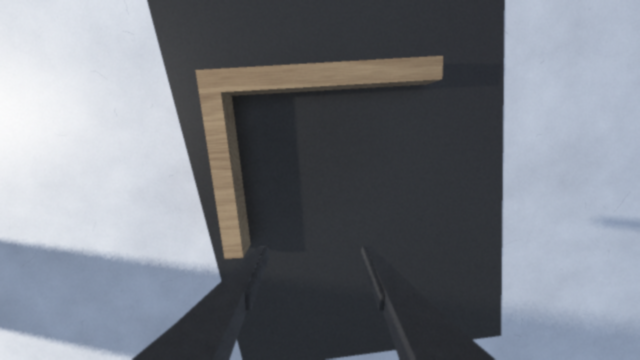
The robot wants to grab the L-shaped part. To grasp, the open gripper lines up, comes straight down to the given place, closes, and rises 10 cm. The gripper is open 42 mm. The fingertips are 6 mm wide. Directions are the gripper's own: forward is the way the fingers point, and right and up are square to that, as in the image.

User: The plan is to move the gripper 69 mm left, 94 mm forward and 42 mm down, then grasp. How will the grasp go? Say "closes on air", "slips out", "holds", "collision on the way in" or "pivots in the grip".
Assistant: holds
